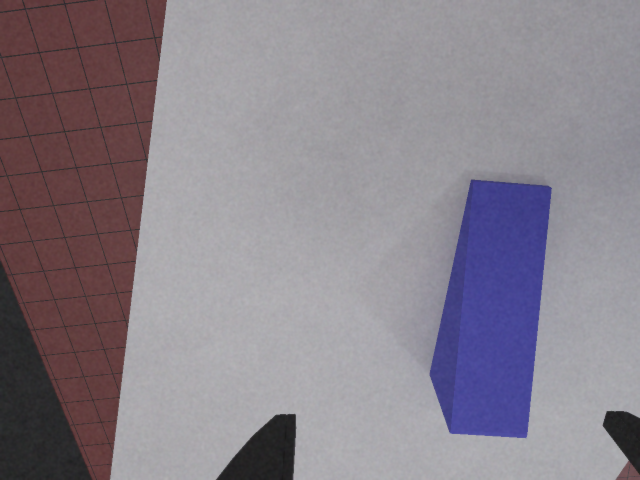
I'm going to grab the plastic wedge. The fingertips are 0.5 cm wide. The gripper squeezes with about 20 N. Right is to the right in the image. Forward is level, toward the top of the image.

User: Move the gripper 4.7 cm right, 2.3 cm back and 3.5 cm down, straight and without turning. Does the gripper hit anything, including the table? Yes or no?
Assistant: No

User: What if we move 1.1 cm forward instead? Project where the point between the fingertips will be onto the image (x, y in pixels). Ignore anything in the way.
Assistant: (454, 384)

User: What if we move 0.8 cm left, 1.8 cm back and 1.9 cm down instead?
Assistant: (402, 417)

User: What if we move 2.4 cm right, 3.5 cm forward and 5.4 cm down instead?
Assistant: (488, 217)
